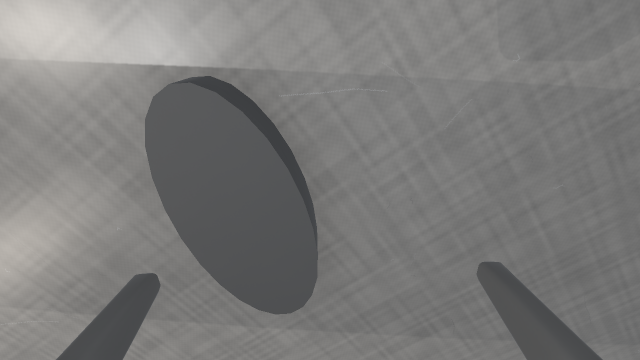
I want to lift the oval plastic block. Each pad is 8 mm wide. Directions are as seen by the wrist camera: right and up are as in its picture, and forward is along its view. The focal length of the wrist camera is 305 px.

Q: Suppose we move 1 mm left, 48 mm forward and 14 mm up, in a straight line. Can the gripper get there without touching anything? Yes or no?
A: No

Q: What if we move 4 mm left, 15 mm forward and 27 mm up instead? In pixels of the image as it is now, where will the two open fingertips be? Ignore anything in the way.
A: (170, 190) and (444, 182)

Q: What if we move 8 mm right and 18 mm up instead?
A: (184, 223) and (502, 212)

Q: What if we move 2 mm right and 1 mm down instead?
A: (164, 284) and (482, 273)

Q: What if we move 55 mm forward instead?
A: (218, 243) and (419, 236)

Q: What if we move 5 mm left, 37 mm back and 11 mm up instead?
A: (23, 286) and (553, 268)

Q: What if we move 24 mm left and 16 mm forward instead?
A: (114, 266) and (388, 257)

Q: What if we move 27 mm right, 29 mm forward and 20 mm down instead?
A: (264, 306) and (506, 297)
